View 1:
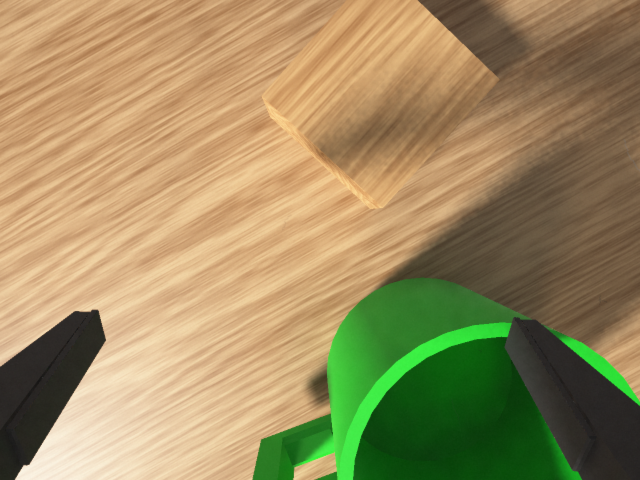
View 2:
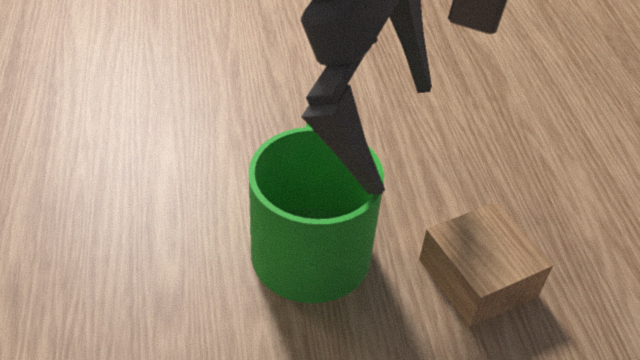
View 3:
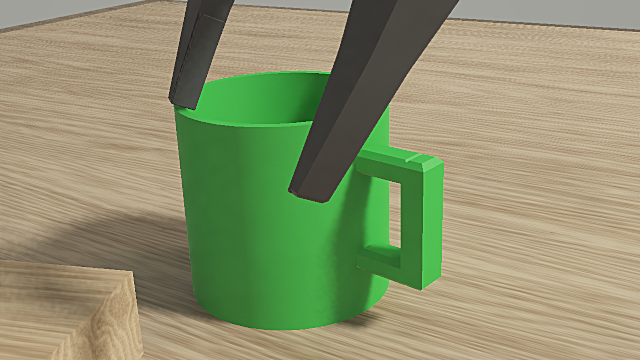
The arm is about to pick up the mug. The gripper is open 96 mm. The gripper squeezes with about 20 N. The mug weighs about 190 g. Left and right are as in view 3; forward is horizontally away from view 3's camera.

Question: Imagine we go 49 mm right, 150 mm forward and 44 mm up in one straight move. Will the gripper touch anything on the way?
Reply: No
